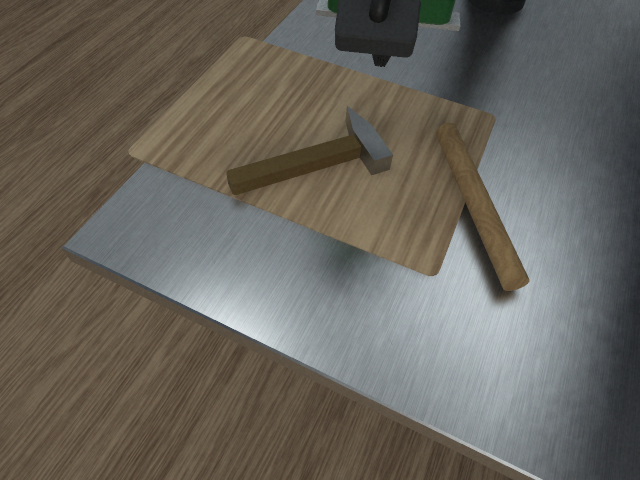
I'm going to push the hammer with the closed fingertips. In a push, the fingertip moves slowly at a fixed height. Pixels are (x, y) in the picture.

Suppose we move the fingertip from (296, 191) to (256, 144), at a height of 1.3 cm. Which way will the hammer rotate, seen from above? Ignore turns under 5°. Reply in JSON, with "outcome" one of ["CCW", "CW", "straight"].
{"outcome": "CW"}
